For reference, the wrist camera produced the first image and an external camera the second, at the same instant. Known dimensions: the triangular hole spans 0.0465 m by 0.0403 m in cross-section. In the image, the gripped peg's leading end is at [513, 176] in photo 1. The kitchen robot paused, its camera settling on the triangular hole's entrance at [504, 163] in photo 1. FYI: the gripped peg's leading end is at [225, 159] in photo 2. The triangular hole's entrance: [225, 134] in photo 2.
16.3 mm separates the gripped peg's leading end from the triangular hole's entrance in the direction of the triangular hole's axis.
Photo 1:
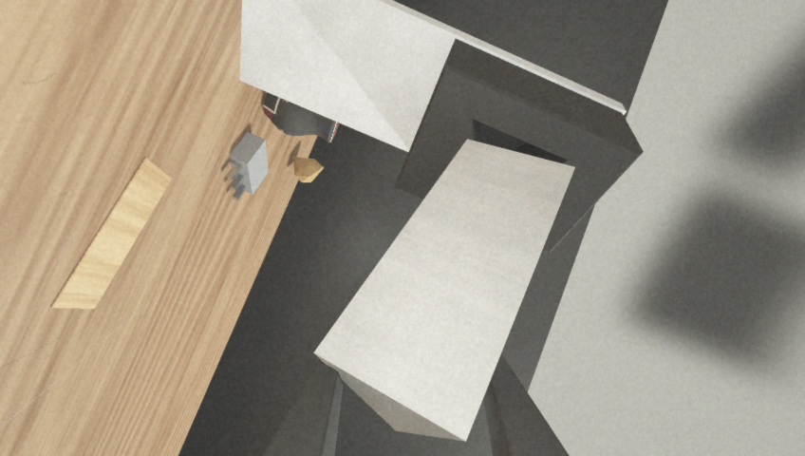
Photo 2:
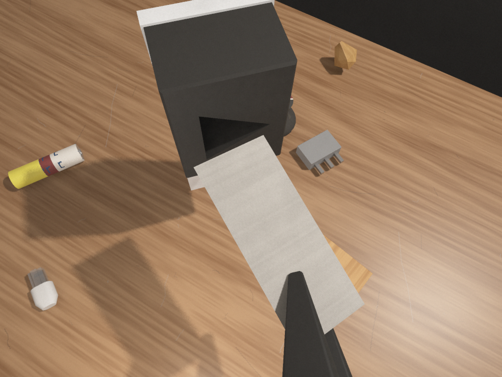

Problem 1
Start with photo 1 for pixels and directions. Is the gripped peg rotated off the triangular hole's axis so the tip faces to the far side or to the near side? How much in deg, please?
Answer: 6° to the near side
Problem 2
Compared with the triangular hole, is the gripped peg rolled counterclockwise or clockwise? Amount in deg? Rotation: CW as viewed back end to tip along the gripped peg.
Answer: 20° counterclockwise
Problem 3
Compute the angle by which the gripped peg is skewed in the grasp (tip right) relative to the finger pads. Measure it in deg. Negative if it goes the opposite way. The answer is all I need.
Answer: 29
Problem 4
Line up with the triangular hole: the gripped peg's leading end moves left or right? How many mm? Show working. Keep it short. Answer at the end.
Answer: Tip at [513, 176], triangular hole at [504, 163]
Gap along the axis ≈ 16.3 mm
Pushed straight in, it lands at [513, 157]
Its miss has a component of 8.4 px right
Scale that way ≈ 2.28 px/mm
Offset = 8.4 / 2.28 = 3.7 mm
Answer: 3.7 mm left
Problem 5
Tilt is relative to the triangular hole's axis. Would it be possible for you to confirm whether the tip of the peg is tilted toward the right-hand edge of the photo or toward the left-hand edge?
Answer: It is tilted toward the right-hand edge.
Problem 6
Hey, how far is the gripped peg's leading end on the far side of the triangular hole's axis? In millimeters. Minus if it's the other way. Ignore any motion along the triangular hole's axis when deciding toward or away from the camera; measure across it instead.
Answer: -3.2
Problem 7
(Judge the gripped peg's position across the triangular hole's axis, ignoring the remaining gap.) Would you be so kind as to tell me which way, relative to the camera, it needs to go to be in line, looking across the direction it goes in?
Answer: Away from the camera
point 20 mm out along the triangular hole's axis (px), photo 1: [504, 188]
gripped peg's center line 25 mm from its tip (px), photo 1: [492, 215]
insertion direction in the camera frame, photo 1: [0.21, -0.64, 0.74]
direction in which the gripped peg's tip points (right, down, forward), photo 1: [0.49, -0.68, 0.55]
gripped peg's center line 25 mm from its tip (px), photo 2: [247, 197]
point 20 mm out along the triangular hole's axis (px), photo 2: [234, 164]
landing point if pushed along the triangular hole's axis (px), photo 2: [217, 134]
